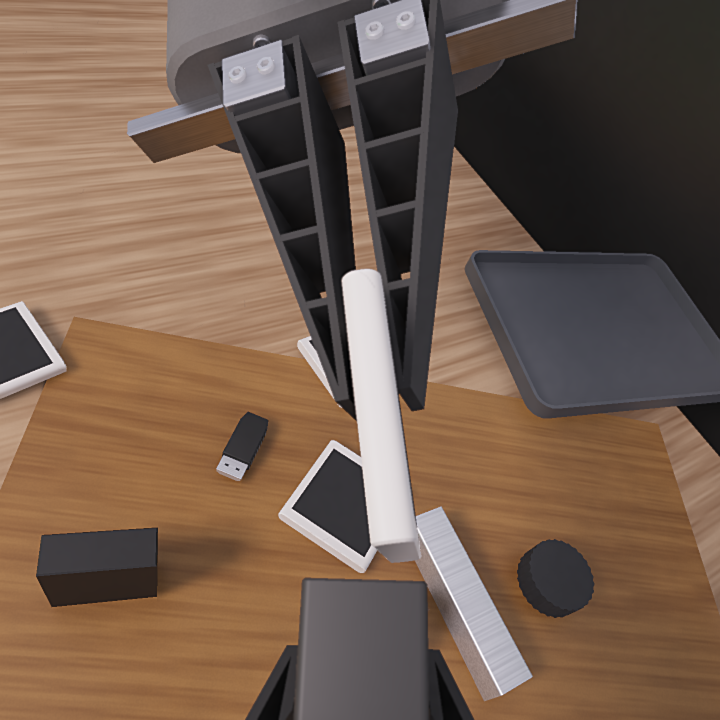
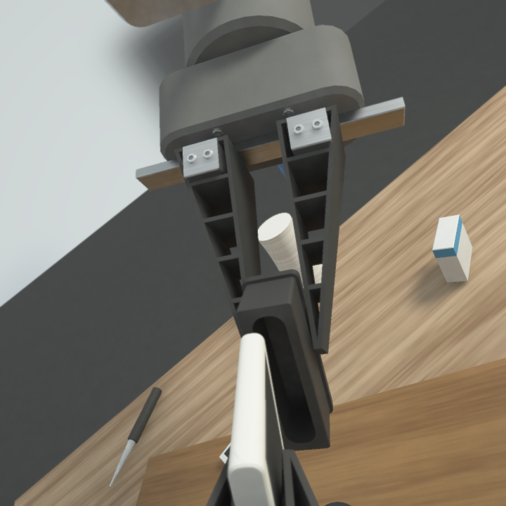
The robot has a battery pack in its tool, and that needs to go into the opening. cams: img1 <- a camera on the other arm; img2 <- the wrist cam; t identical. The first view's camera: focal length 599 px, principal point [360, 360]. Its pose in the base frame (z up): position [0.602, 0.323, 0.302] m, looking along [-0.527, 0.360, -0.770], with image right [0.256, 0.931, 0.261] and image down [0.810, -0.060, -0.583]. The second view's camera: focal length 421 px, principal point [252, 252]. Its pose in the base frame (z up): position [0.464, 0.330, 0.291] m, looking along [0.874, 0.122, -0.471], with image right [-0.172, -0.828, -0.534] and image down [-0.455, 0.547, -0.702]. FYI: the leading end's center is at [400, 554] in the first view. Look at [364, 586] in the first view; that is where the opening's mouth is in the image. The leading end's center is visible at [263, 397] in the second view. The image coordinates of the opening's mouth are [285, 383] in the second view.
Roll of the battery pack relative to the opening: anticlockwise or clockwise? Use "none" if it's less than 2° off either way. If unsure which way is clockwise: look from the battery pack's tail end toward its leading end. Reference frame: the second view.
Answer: clockwise
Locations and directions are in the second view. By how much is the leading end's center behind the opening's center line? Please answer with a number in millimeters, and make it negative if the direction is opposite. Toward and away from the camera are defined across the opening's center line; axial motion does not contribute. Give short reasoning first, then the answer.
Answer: The second view: leading end at [263, 397], opening at [285, 383]
The first view: leading end at [400, 554], opening at [364, 586]
Let g be the gap along the axis, d the offset away from the second view's camera, and s the offset to the right in the second view
s ≈ -7.0 mm
In the second view it looks 5.9 mm out along the axis: 0.63 g + 0.77 d + 0.03 s = 5.9
In the first view it looks 6.5 mm out along the axis: 1.0 g - 0.03 d - 0.01 s = 6.5
Solving: g = 6.5 mm, d = 2.6 mm
Answer: 2.6
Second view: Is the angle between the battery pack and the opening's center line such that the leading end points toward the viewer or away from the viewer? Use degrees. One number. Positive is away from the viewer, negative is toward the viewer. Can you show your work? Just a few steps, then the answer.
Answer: If it were straight, the battery pack would be seen about 42° from end-on
It's seen about 39° from end-on
Its tail end leans 42 - 39 = 3° toward the viewer, so its leading end points away from the viewer
Answer: 3
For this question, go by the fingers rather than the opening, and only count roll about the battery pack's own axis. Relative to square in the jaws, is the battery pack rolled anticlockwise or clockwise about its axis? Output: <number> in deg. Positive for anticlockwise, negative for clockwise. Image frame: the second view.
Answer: 9
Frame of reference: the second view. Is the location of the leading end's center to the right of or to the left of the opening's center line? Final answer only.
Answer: left
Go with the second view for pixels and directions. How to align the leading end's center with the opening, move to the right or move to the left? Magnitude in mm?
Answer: right, 7.0 mm
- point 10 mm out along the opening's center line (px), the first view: [365, 536]
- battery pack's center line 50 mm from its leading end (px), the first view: [373, 339]
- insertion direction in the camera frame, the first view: [-0.03, 0.92, -0.38]
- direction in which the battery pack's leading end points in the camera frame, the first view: [0.11, 0.92, -0.38]
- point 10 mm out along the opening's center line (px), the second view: [282, 402]
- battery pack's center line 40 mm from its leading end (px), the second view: [263, 497]
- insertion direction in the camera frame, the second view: [0.15, -0.37, 0.92]
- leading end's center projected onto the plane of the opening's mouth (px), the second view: [265, 385]
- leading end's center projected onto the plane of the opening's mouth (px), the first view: [400, 587]
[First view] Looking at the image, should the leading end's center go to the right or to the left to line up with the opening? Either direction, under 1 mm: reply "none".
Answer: left
